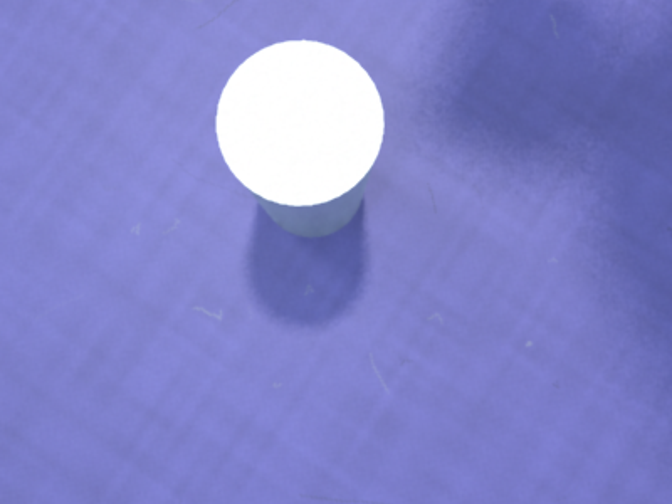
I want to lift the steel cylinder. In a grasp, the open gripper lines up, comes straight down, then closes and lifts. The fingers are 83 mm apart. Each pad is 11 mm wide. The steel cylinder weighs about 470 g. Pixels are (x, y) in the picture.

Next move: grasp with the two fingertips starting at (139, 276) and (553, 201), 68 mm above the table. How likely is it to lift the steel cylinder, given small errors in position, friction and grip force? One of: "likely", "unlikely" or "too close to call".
unlikely
